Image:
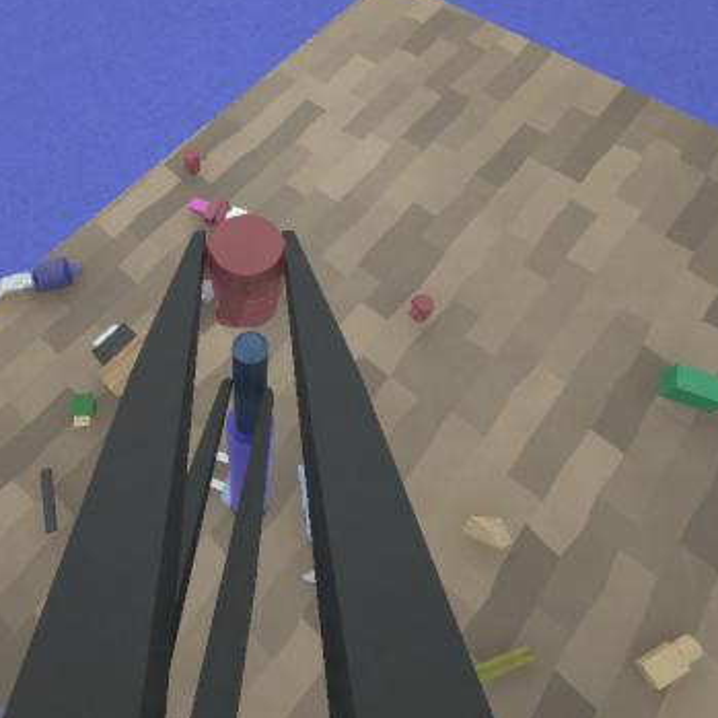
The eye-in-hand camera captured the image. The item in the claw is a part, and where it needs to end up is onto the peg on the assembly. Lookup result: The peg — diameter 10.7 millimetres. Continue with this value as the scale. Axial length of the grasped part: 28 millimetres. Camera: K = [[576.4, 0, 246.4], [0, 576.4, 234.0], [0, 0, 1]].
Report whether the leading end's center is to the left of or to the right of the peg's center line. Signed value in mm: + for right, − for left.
-0.8
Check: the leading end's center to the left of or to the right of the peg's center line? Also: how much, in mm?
Left, 0.8 mm
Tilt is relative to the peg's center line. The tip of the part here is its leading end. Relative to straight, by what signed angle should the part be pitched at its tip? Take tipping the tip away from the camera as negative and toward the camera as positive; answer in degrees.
+9.5°
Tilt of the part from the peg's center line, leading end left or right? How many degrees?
Right, 0.5°
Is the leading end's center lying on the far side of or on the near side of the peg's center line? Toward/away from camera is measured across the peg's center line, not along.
Far side
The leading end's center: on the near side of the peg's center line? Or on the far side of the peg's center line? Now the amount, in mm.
Far side, 4.4 mm
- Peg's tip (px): [250, 343]
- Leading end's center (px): [247, 299]
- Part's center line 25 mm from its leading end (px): [246, 251]
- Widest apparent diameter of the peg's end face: 23 px
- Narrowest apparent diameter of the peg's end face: 20 px
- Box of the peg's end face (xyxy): [238, 333, 261, 353]
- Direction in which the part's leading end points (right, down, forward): [0.01, 0.55, 0.83]
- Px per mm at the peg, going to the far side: 3.0
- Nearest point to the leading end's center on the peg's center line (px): [250, 313]
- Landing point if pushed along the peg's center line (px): [247, 330]
